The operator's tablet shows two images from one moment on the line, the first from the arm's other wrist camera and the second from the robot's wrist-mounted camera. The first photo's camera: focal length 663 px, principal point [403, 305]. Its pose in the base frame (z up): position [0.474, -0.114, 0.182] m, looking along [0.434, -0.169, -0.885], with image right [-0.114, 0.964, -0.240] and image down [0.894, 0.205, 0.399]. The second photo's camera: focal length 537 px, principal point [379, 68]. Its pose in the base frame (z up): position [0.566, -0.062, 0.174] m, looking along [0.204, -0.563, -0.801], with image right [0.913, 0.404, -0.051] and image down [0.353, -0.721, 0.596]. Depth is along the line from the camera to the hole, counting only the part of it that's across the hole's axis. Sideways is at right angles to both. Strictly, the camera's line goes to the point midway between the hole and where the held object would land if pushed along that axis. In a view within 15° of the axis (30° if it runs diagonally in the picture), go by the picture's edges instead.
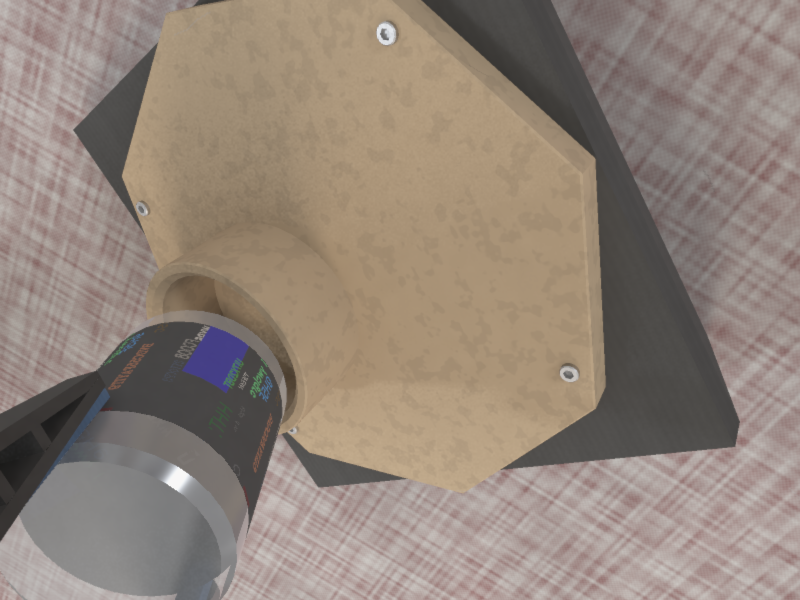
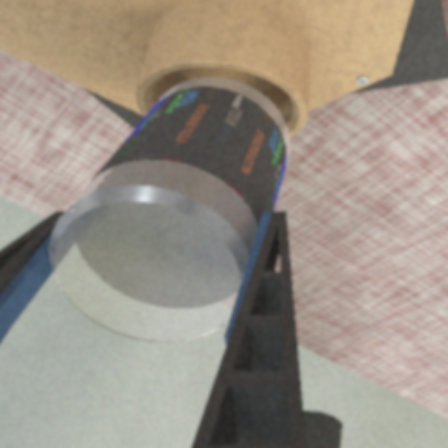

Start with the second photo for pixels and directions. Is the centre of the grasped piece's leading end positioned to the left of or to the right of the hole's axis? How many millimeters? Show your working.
Leading end at [221, 137], hole at [223, 111]
Gap along the axis ≈ 10.5 mm
Pushed straight in, it lands at [227, 106]
Its miss has a component of 2.4 px to the right
Scale that way ≈ 3.45 px/mm
Offset = 2.4 / 3.45 = 0.7 mm
Answer: 0.7 mm right
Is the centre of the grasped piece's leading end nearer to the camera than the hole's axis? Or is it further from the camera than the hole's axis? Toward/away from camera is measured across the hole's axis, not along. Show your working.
The second photo: leading end at [221, 137], hole at [223, 111]
The first photo: leading end at [201, 385], hole at [222, 354]
Let g be the gap along the axis, d the offset away from the second photo's camera, and s the offset to the right in the second photo
s ≈ 0.7 mm
In the second photo it looks 7.5 mm out along the axis: 0.86 g + 0.51 d = 7.5
In the first photo it looks 2.6 mm across the axis (down is positive): -0.68 d + 0.74 s = 2.6
Solving: g = 10.5 mm, d = -3.1 mm
Answer: nearer
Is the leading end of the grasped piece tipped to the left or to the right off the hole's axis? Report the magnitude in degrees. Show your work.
Leading end at [221, 137]
50 mm back along its center line: [154, 263]
If it were straight, that would be at [189, 327]
The difference has a component of 42.5 px to the left
At about 4.85 px/mm, that's 42.5 / 4.85 = 8.8 mm
Its tail end leans asin(8.8 / 50) = 10° that way, so its leading end points to the right
Answer: 10° right
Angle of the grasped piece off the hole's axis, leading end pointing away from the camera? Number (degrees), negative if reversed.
+29
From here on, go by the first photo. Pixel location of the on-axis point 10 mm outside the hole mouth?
[193, 378]
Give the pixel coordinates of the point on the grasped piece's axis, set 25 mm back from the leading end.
[166, 449]
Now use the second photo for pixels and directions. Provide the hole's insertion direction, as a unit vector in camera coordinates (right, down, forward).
[-0.02, -0.81, 0.59]
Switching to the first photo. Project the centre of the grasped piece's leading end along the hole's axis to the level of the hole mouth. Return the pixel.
[232, 360]
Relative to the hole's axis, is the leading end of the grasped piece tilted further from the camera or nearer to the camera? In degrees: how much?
29° further
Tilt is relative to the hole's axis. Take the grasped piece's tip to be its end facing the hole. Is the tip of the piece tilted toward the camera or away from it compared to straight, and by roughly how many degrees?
Away from the camera, 29°
